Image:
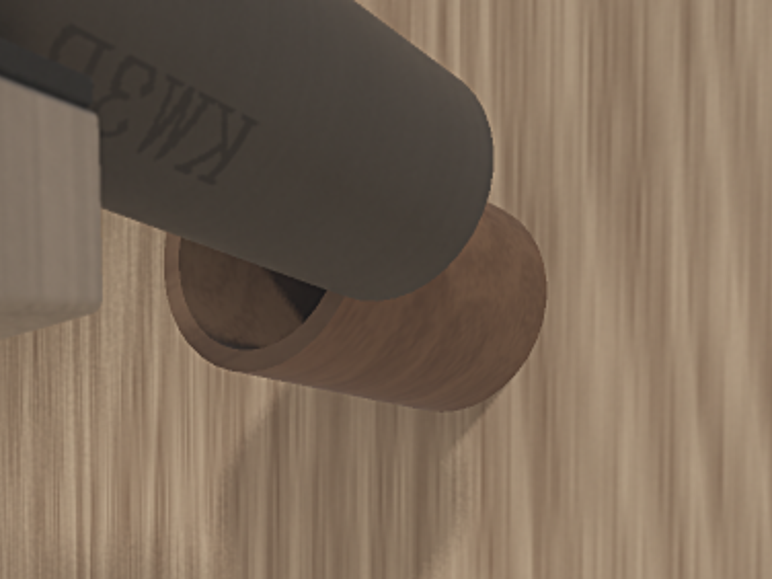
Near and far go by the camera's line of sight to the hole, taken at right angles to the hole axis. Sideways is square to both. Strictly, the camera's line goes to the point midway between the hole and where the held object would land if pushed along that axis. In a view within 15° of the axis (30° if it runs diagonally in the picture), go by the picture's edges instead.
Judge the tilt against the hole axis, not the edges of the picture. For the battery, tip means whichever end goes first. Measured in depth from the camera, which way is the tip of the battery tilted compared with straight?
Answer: Away from the camera
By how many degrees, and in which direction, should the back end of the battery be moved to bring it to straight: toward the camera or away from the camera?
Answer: 2°, away from the camera
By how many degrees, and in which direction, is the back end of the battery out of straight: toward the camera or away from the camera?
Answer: 2°, toward the camera
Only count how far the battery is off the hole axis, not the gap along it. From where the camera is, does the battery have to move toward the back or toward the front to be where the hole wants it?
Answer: back
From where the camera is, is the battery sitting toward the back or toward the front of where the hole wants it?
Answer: front
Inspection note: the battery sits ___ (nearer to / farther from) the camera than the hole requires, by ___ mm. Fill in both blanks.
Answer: Nearer to, 13 mm
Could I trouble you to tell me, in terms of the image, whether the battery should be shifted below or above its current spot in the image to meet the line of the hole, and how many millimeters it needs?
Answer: Below, 8 mm
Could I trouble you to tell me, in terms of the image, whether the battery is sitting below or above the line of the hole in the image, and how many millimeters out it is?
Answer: Above, 8 mm
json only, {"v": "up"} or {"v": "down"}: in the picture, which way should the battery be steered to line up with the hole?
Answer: {"v": "down"}
